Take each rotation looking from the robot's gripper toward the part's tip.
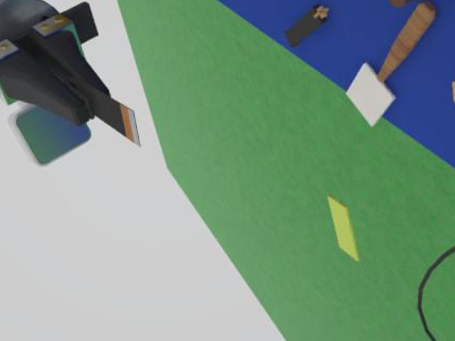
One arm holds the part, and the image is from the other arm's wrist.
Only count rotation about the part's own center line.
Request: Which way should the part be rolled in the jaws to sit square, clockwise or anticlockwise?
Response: clockwise
